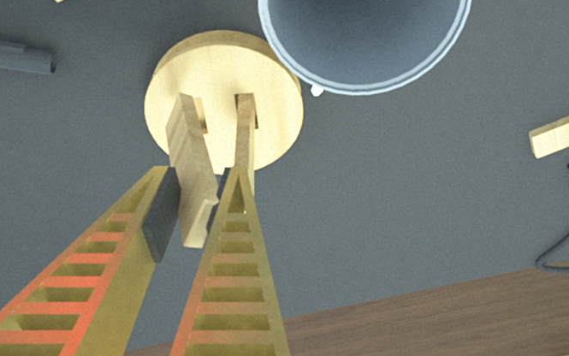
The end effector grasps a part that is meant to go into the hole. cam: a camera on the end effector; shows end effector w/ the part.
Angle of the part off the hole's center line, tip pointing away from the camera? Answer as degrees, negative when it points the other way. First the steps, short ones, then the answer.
Tip at x=178, y=110
50 mm back along its center line: x=192, y=176
If it were straight, that would be at x=158, y=189
The difference has a component of 15.8 px towards the camera
At about 2.24 px/mm, that's 15.8 / 2.24 = 7.1 mm
Its rear end leans asin(7.1 / 50) = 8° that way, so its tip points away from the camera
So: 8
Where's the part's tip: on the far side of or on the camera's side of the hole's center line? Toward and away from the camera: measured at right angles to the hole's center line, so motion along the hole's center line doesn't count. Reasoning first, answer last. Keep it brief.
Tip at x=178, y=110, hole at x=194, y=116
Gap along the axis ≈ 17.9 mm
Pushed straight in, it lands at x=183, y=89
Its miss has a component of 24.3 px towards the camera
Scale that way ≈ 1.81 px/mm
Offset = 24.3 / 1.81 = 13.4 mm
So: Camera's side
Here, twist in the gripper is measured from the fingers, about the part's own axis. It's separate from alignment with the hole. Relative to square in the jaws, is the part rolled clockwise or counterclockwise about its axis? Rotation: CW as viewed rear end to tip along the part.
Clockwise
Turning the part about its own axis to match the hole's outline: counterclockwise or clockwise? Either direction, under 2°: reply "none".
Counterclockwise
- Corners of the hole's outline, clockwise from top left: x=180, y=98, x=201, y=96, x=208, y=133, x=188, y=135
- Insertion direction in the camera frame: [-0.16, -0.53, 0.83]
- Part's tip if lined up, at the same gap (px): x=190, y=138
